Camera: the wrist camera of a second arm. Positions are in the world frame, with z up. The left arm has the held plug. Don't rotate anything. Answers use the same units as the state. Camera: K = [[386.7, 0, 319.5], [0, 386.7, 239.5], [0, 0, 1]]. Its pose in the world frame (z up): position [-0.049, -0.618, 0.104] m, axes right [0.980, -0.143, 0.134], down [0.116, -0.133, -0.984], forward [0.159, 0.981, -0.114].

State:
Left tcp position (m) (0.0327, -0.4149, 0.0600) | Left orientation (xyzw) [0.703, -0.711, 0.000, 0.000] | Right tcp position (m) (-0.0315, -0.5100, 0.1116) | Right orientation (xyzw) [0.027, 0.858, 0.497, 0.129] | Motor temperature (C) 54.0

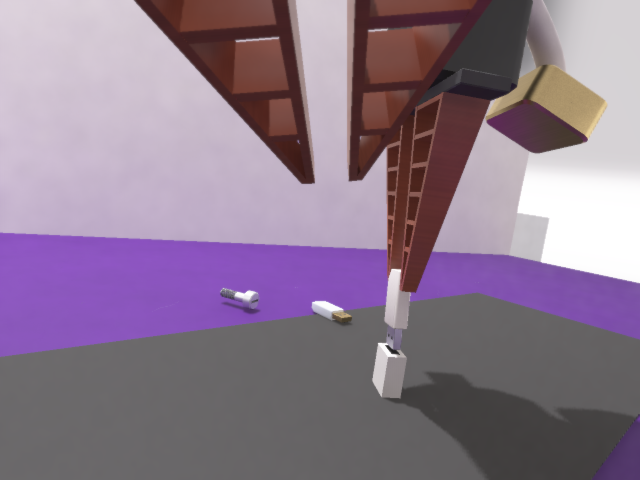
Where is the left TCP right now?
(0.0327, -0.4149, 0.0600)

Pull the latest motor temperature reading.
54.0 C
